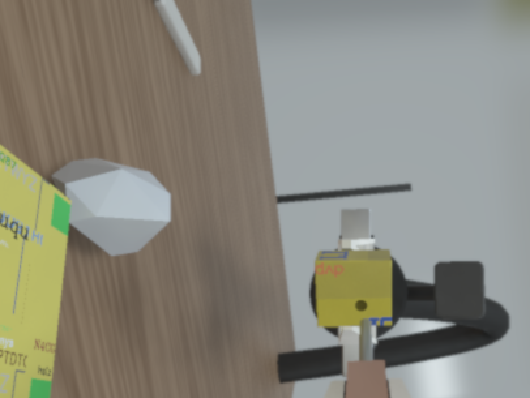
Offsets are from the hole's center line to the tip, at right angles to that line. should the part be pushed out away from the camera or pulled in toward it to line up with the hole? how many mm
pushed out away from the camera, 3 mm
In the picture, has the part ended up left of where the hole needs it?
No
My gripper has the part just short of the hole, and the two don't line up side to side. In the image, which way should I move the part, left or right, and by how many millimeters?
Left, 2 mm
